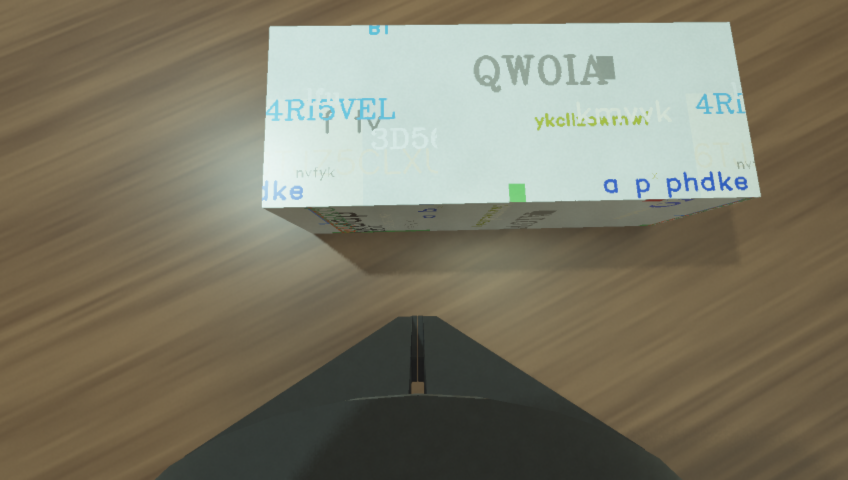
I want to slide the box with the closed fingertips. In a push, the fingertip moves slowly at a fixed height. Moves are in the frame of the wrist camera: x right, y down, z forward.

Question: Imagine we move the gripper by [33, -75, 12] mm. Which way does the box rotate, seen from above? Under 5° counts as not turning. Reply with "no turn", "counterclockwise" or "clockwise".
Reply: no turn

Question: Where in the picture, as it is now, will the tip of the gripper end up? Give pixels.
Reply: [510, 110]

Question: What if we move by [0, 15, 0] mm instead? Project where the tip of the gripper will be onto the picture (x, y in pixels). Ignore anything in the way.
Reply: [417, 372]

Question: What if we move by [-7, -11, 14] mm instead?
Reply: [400, 285]
